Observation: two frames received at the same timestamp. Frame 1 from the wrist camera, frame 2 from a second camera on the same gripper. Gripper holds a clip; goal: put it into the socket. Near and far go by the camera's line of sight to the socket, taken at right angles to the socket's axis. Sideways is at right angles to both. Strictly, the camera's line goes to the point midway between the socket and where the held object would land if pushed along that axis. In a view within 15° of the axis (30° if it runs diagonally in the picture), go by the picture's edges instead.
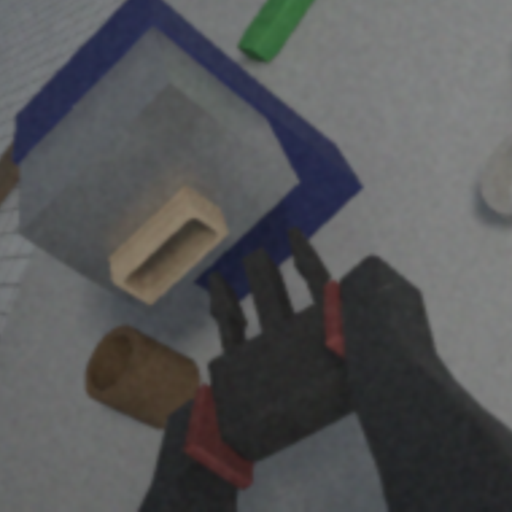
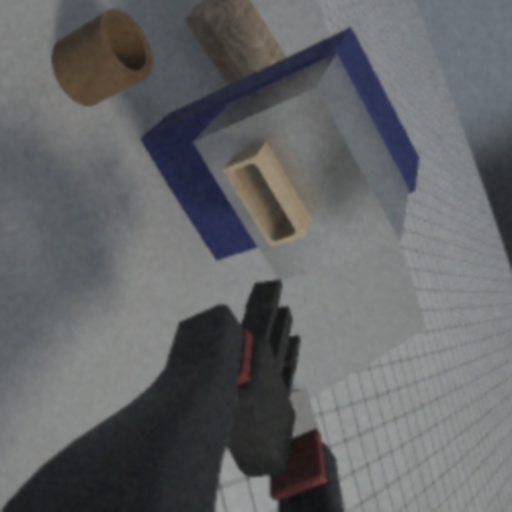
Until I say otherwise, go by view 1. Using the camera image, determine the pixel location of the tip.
(261, 262)

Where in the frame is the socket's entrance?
(170, 258)

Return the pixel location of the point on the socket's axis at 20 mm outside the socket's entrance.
(186, 322)

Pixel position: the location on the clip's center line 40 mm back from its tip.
(307, 413)

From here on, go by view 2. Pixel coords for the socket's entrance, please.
(263, 203)

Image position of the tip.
(278, 312)

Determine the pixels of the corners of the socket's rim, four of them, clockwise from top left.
(228, 172), (254, 161), (298, 233), (272, 242)

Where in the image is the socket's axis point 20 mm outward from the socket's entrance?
(239, 246)

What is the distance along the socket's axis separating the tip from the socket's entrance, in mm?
20.8 mm

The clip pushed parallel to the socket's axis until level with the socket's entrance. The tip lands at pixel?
(298, 263)

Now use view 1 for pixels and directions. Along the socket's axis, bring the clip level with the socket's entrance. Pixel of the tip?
(236, 200)

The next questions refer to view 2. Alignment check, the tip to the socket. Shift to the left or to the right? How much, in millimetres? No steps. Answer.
Left, 14.4 mm

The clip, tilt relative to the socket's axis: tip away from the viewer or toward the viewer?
Away

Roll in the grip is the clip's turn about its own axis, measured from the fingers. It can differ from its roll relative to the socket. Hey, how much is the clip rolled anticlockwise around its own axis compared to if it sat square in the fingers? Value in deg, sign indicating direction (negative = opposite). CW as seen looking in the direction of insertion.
-15.0

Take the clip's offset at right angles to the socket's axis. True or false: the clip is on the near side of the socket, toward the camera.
False

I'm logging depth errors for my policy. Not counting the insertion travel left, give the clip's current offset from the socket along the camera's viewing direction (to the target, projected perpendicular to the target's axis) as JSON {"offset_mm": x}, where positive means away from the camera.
{"offset_mm": 12.6}

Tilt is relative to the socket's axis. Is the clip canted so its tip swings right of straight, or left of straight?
Left

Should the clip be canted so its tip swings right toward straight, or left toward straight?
Right

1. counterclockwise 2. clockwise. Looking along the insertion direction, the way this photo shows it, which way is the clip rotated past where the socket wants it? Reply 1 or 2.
2

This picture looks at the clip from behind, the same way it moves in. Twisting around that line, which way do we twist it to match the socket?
Counterclockwise.

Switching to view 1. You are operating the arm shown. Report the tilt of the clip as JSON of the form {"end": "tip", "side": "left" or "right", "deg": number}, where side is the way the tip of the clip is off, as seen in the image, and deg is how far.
{"end": "tip", "side": "right", "deg": 3.9}

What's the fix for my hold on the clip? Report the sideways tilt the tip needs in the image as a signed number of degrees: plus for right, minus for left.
-3.9°

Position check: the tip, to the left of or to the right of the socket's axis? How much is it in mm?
Right, 16.3 mm

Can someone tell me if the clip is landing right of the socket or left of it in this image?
It's landing right of it.
